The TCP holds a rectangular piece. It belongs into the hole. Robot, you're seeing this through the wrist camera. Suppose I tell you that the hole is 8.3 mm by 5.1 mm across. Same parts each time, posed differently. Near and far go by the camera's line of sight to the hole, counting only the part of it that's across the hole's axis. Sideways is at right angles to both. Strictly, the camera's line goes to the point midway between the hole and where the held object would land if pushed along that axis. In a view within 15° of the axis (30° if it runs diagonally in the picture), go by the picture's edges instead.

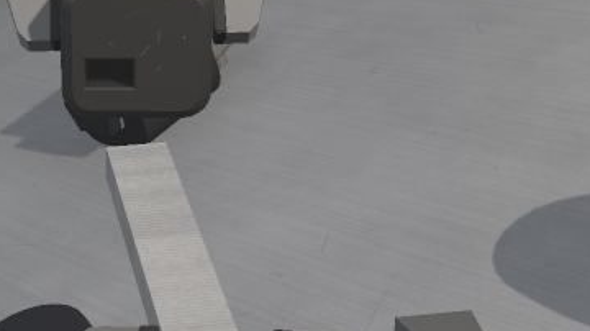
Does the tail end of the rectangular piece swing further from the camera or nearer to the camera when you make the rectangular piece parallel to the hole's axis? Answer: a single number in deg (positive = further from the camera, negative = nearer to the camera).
-10
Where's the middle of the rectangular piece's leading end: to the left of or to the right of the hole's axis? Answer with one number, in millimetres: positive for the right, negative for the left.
5
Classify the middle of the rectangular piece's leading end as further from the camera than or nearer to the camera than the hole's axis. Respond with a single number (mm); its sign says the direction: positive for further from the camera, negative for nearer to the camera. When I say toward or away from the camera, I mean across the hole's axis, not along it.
-4

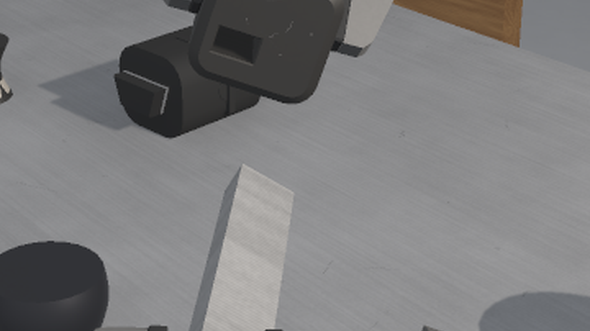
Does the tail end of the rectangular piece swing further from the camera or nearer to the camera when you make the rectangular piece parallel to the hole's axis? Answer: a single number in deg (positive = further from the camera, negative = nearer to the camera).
-5
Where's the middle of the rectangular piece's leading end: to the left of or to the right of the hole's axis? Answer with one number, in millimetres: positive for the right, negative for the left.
4
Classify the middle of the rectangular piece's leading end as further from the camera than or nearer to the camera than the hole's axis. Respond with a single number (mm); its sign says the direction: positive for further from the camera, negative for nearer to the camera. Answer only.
1

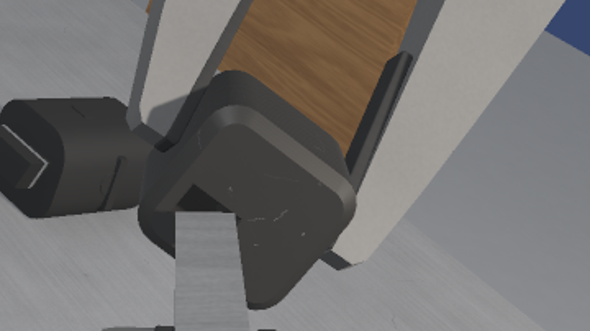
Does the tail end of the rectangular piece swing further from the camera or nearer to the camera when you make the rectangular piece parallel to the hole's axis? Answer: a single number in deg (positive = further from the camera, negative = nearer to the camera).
2
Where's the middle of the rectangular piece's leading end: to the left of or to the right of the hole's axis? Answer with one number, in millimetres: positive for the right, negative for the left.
0
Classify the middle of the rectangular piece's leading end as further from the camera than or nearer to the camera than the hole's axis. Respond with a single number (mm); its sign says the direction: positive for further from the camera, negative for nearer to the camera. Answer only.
0

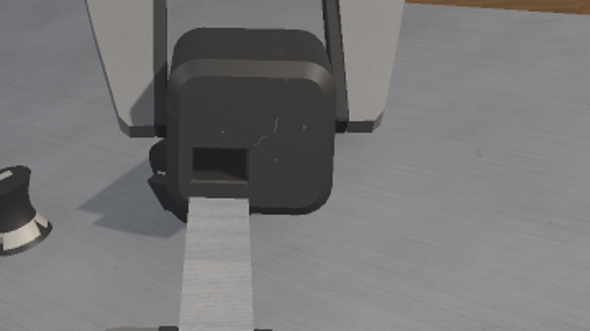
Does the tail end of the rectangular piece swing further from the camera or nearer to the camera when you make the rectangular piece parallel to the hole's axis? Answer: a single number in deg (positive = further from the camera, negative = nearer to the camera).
0
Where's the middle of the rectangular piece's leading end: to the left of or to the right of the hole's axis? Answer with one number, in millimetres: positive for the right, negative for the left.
0
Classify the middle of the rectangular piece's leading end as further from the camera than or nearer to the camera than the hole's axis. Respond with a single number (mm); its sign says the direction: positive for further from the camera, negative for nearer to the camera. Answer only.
0

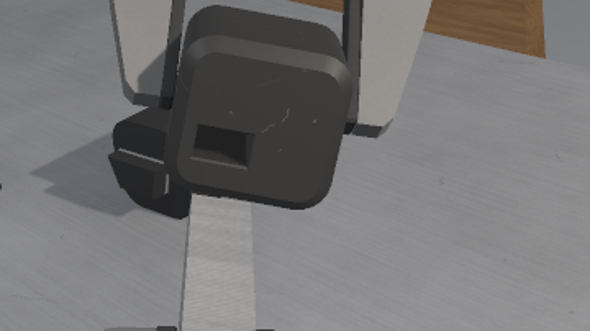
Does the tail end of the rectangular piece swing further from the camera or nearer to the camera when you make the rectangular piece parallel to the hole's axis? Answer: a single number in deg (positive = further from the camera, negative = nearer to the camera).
0
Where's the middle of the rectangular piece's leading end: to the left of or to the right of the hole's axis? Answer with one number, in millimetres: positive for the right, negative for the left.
0
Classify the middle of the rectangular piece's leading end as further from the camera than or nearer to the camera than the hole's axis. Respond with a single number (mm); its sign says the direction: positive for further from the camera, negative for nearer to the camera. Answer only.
4

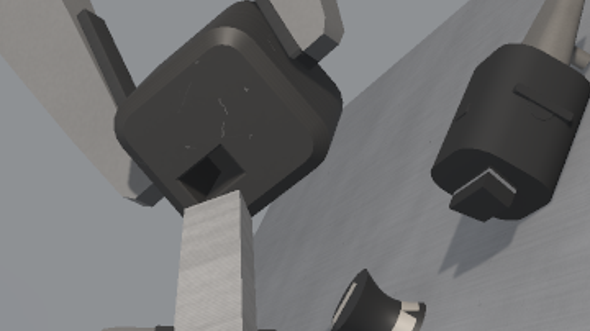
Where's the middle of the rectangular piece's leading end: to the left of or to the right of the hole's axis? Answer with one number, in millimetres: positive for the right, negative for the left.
4
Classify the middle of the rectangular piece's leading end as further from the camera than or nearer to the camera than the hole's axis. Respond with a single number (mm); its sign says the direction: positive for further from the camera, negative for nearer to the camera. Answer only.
1

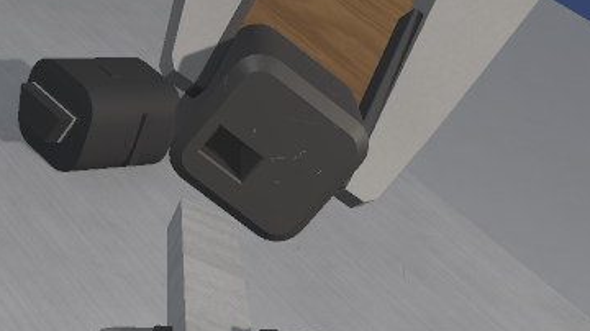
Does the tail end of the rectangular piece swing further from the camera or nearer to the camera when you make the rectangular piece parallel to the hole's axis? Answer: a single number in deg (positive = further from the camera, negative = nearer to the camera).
2
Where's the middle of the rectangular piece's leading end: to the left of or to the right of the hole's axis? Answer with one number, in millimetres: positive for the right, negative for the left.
-4
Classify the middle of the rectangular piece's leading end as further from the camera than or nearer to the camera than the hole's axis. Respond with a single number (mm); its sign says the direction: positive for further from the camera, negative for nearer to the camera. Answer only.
1

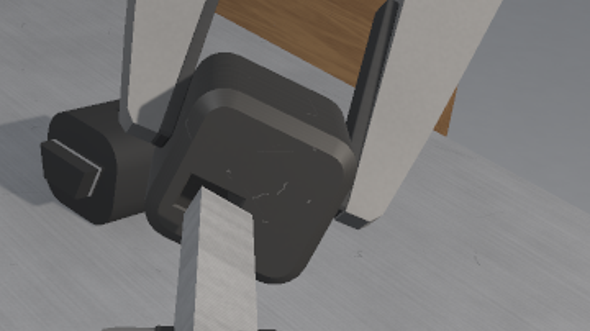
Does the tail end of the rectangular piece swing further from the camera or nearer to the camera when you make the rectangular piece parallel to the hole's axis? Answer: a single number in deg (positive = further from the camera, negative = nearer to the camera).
0
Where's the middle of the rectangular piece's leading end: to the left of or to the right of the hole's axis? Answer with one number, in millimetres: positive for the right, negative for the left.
1
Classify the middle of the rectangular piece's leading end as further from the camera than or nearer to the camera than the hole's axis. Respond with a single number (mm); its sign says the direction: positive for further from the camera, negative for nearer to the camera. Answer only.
-1
